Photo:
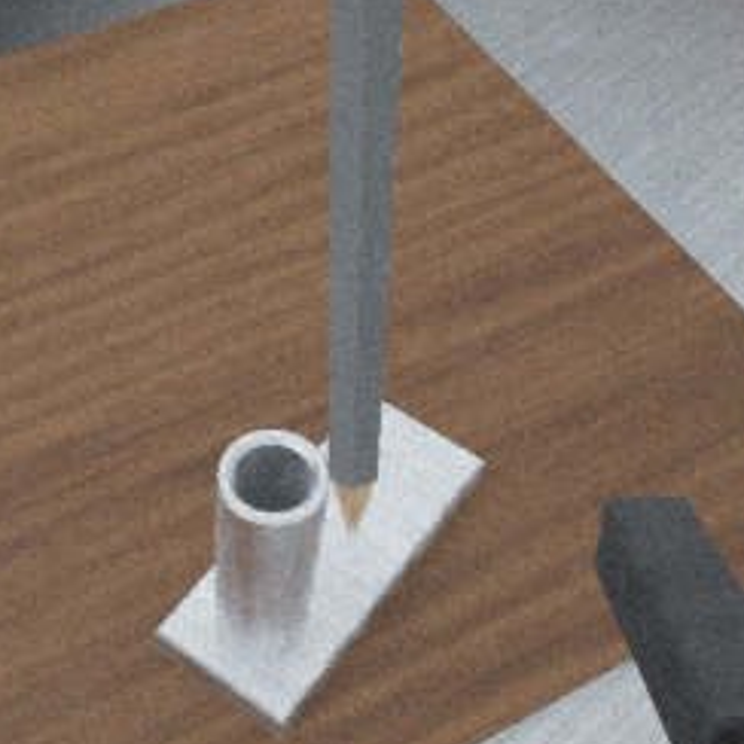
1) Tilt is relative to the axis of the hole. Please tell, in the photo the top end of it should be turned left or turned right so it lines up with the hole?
right

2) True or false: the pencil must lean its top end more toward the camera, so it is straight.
True

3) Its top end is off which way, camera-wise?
Away from the camera.

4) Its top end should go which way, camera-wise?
Toward the camera.

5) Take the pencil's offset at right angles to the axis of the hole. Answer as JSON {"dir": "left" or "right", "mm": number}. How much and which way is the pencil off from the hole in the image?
{"dir": "right", "mm": 12.8}

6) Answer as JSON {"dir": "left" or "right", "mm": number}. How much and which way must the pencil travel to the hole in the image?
{"dir": "left", "mm": 12.8}

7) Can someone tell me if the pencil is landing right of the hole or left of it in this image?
It's landing right of it.

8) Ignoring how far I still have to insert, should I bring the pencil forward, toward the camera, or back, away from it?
I should bring it back.
